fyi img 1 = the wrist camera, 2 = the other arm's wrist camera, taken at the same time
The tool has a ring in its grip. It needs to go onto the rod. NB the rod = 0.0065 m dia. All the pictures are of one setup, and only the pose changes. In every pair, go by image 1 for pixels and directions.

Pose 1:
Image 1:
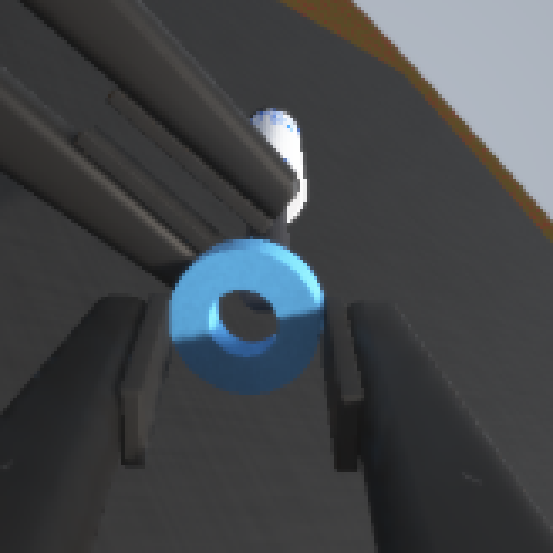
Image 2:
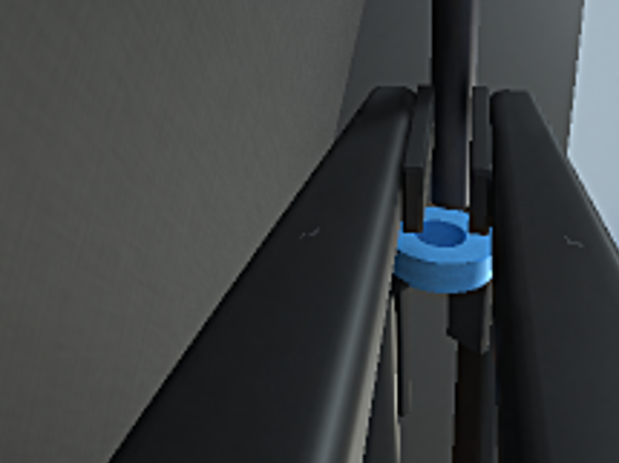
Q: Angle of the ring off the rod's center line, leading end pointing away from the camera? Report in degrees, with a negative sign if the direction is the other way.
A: -1
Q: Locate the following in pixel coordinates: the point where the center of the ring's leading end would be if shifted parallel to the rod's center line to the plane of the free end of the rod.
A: (252, 294)
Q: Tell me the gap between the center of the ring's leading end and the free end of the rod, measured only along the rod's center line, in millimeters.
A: 6.3 mm

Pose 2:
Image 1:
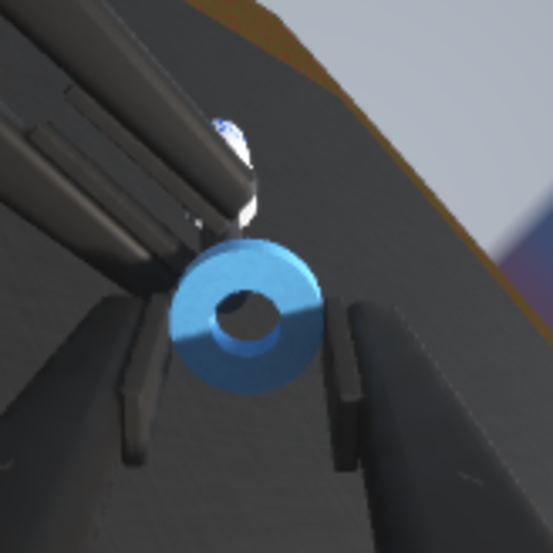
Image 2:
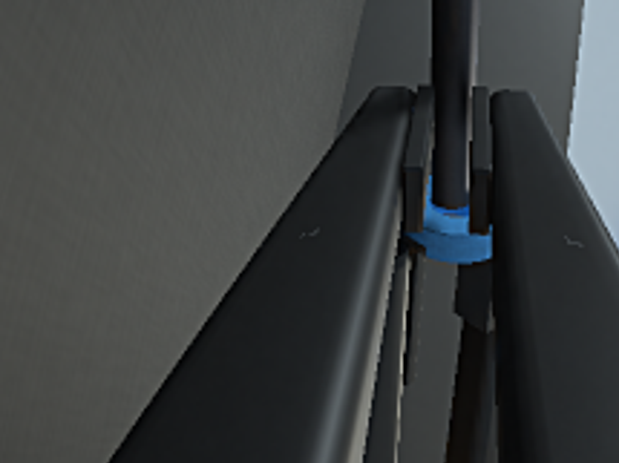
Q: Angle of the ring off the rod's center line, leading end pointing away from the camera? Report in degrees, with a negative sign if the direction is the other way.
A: -2
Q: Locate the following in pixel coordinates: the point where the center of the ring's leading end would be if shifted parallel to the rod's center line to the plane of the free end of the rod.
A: (246, 302)
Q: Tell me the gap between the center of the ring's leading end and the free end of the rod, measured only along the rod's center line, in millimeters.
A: 3.1 mm

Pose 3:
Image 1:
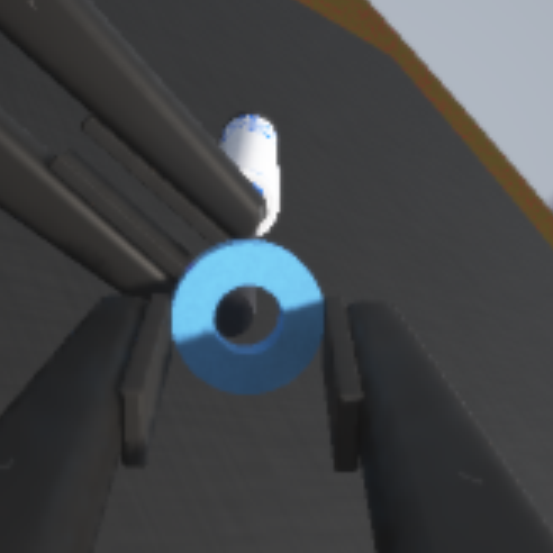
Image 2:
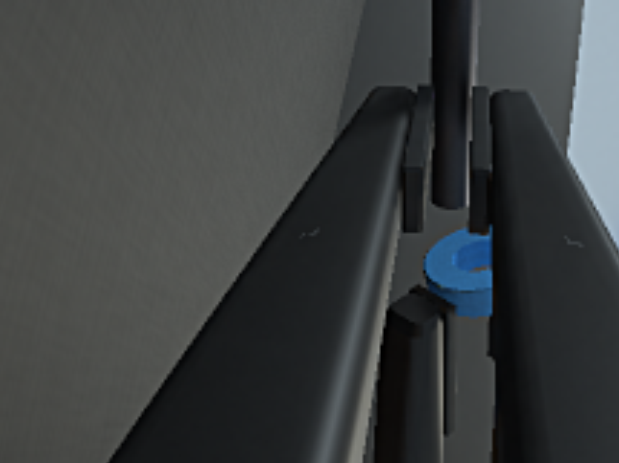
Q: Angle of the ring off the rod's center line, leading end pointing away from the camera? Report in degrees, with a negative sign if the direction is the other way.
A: 10
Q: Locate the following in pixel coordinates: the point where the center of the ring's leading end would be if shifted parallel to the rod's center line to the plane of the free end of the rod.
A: (247, 285)
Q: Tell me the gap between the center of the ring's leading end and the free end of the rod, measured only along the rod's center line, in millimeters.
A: 10.3 mm

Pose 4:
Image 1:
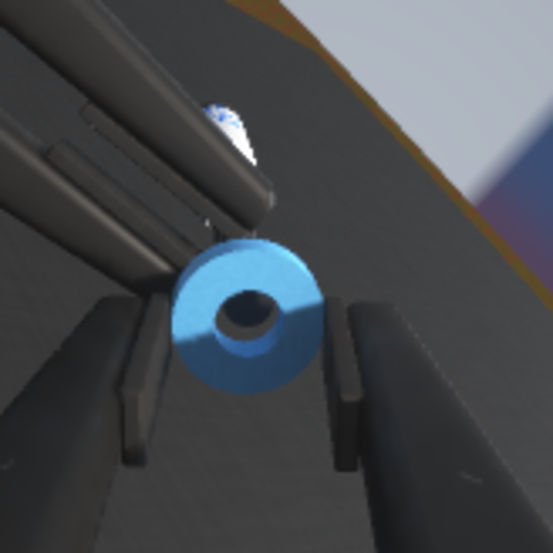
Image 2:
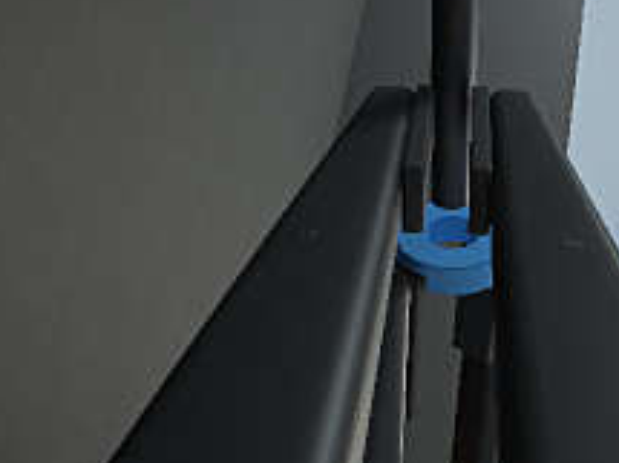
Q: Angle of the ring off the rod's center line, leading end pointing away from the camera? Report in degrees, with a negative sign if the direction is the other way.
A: 0
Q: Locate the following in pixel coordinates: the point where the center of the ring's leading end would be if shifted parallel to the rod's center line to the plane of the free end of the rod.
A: (242, 295)
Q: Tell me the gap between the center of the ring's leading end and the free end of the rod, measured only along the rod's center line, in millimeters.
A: 5.5 mm

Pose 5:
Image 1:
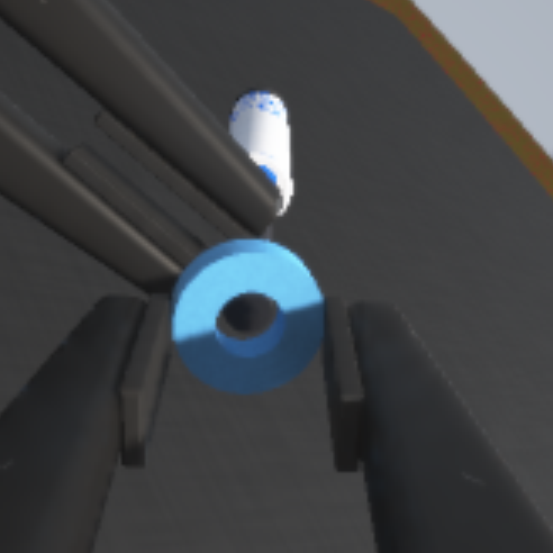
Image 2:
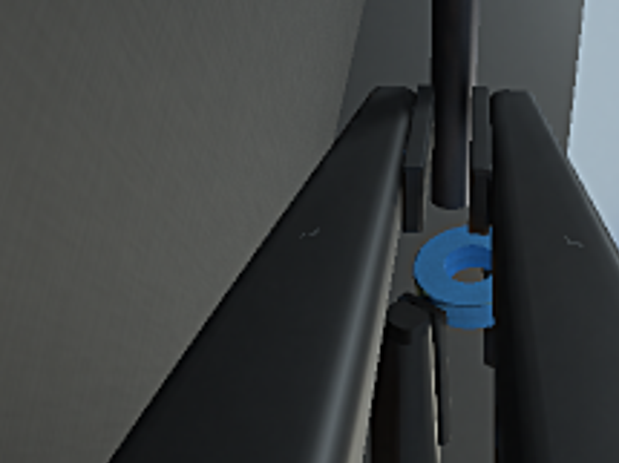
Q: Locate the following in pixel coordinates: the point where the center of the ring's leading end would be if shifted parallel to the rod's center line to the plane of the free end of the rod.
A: (246, 279)
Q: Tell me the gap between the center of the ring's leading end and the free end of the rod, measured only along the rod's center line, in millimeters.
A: 10.3 mm

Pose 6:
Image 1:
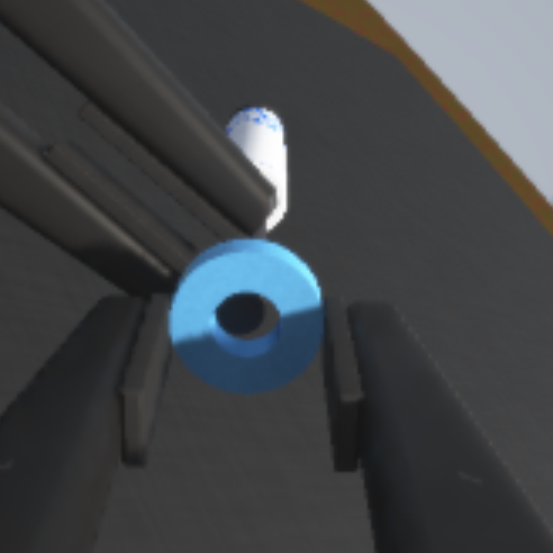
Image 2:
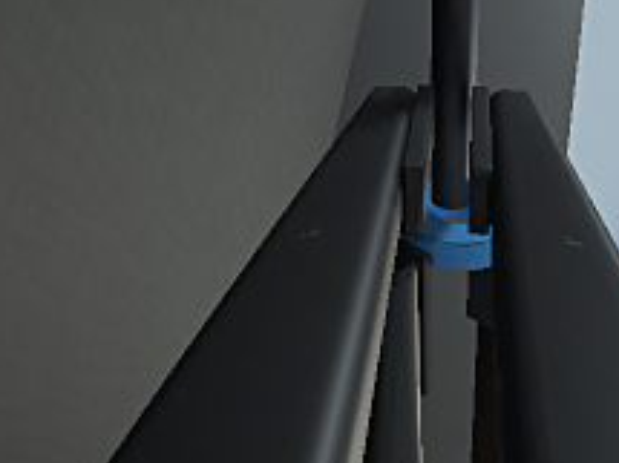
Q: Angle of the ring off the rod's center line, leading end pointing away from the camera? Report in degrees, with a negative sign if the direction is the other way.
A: -2
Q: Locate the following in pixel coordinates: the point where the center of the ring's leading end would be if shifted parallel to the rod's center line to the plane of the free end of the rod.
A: (247, 303)
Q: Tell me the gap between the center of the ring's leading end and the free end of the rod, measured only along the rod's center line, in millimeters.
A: 1.9 mm
